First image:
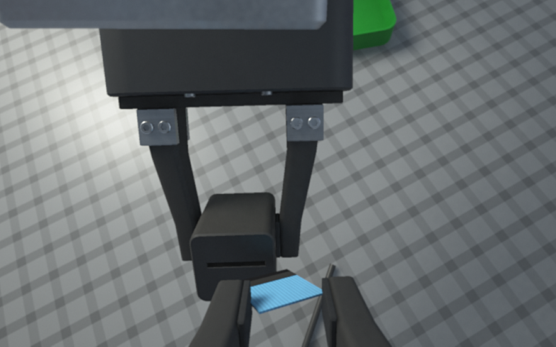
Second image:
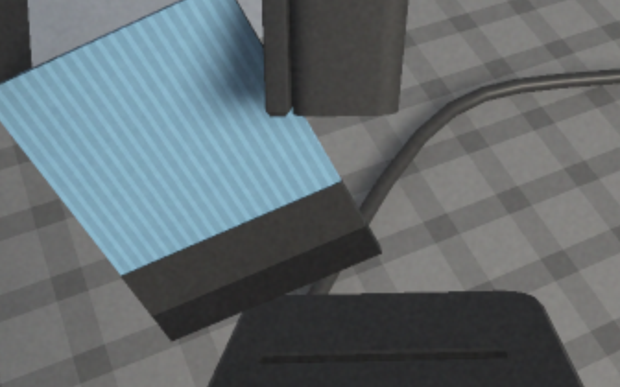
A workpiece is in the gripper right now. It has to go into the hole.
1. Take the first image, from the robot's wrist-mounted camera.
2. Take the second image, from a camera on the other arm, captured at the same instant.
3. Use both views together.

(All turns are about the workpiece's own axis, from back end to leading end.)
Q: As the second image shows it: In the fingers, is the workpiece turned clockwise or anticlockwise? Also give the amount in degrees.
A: 5 degrees anticlockwise
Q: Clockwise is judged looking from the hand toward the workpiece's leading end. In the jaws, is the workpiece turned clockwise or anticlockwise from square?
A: Anticlockwise
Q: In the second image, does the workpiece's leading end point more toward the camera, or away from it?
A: Away
